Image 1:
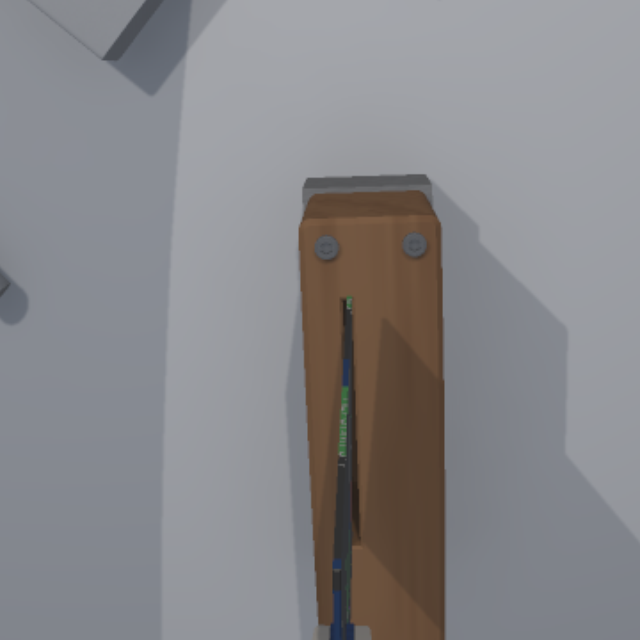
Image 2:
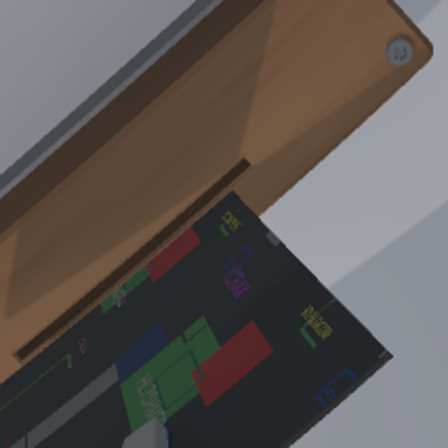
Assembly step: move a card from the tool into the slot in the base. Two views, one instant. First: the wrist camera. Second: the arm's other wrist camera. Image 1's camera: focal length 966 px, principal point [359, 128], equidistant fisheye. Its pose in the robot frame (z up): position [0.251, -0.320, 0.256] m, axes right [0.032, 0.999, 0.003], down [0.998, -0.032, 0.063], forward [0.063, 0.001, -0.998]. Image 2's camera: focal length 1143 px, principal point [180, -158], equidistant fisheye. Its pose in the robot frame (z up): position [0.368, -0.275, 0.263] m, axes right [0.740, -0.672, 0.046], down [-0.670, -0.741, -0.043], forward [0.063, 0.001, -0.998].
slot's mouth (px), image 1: [351, 429]
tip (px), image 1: [349, 423]
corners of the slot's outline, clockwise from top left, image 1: [342, 303], [351, 303], [360, 544], [351, 544]
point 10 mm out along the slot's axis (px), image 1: [351, 448]
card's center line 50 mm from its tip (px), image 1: [344, 573]
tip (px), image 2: [113, 294]
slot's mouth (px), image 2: [131, 263]
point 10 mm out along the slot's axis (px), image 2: [131, 282]
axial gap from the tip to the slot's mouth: 7.4 mm
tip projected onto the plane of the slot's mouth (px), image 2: [114, 279]
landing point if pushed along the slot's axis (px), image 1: [350, 410]

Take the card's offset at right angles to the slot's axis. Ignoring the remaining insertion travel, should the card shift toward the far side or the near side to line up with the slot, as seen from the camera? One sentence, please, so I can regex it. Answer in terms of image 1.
It should shift toward the far side.

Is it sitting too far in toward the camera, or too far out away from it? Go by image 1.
Too far in toward the camera

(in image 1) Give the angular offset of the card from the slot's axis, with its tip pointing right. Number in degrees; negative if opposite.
0

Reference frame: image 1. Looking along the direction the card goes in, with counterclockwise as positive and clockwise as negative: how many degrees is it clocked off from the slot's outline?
-2°

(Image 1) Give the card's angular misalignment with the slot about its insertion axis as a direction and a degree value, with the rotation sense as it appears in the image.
clockwise 2 deg

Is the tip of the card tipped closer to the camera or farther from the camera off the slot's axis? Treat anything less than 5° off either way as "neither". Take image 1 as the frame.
closer
